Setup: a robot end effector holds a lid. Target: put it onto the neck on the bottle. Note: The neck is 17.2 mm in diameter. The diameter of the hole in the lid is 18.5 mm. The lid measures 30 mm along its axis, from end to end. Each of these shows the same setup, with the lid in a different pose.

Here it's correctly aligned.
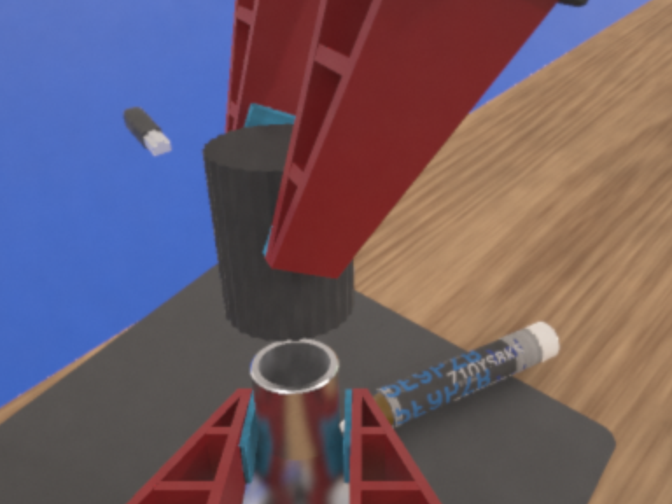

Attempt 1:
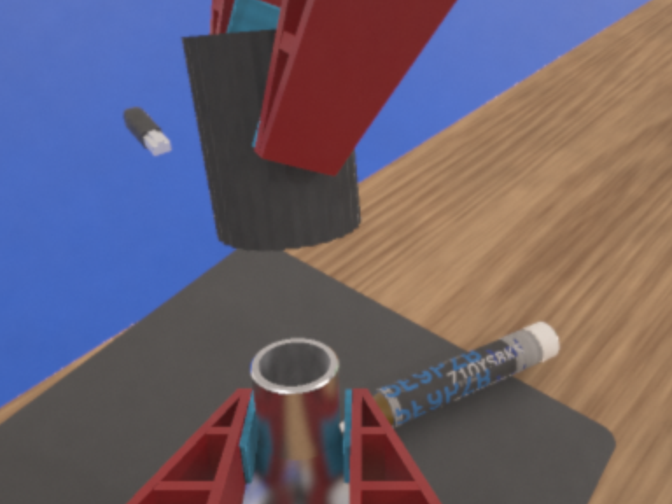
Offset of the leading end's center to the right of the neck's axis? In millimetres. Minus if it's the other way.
0.9
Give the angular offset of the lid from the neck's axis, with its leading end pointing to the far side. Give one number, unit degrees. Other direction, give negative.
-9

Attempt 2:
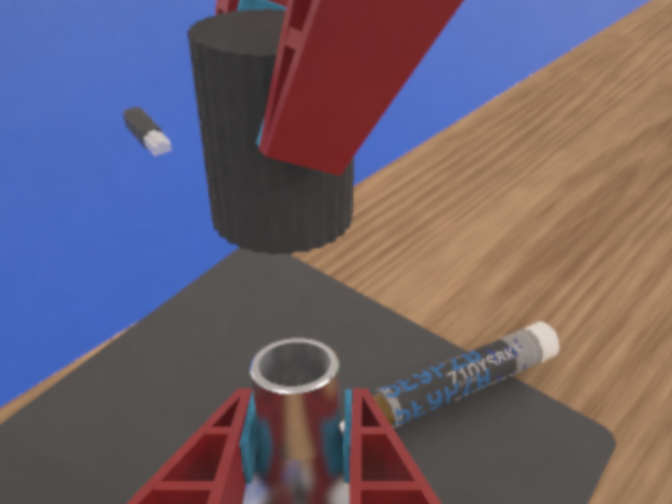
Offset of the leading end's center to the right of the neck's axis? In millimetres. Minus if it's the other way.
0.0
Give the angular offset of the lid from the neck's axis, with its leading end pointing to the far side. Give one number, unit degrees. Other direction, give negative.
6
